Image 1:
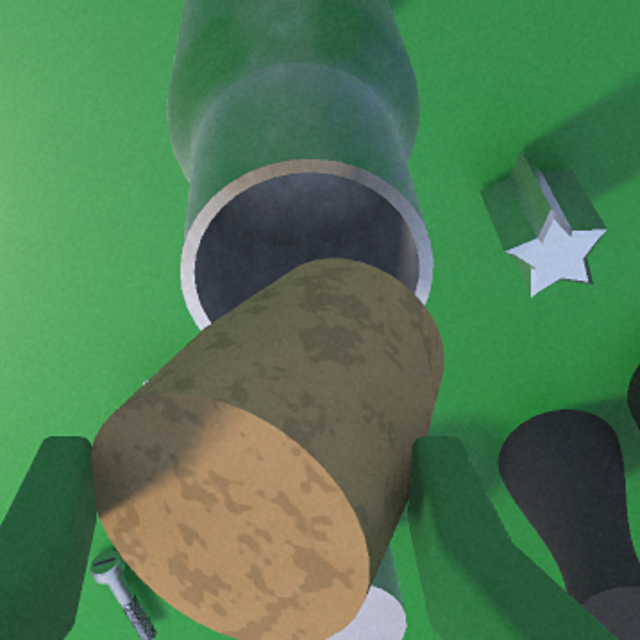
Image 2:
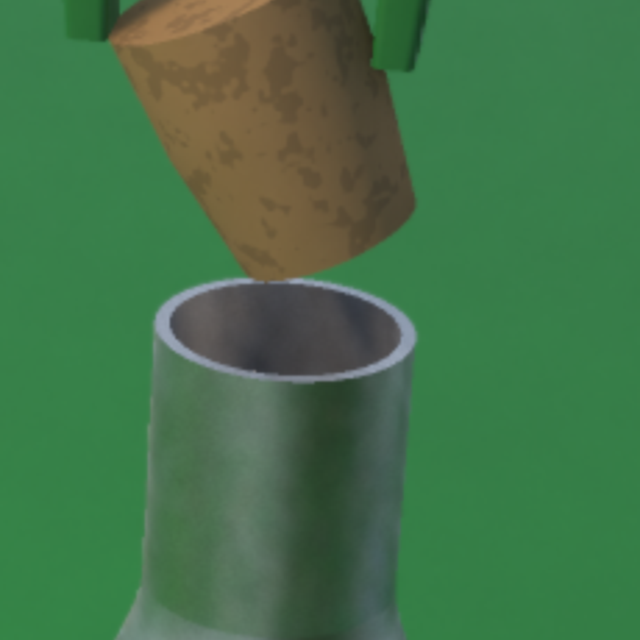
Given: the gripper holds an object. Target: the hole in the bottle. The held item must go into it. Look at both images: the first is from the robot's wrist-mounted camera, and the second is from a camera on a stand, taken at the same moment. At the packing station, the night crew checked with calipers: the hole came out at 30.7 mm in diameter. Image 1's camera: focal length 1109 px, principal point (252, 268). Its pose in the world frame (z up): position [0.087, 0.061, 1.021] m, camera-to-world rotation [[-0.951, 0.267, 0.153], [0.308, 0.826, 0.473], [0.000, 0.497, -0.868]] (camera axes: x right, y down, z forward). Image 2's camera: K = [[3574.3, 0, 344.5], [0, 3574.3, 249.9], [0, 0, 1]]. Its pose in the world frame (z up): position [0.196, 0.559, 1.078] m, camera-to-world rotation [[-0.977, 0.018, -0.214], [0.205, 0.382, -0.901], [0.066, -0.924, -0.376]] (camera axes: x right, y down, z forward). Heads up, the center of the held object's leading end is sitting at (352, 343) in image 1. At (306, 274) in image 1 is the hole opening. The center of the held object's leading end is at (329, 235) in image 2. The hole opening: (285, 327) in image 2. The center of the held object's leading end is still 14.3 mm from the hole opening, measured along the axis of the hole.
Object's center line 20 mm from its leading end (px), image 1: (286, 434)
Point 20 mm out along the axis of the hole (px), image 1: (313, 357)

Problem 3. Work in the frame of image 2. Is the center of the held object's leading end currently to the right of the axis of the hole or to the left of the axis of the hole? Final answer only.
Right

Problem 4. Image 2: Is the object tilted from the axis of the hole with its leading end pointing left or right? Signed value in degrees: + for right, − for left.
+26

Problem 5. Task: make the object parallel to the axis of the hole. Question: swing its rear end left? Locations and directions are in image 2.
No
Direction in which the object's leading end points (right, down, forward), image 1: [0.44, -0.46, 0.77]
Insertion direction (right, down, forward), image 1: [0.00, -0.50, 0.87]

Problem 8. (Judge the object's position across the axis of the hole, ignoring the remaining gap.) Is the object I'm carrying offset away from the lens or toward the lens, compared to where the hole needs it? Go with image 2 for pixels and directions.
It's offset toward the lens.
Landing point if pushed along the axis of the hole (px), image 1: (343, 285)
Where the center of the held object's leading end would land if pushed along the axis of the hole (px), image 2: (322, 336)
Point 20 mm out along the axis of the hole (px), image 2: (294, 186)
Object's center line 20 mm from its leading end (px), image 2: (271, 99)
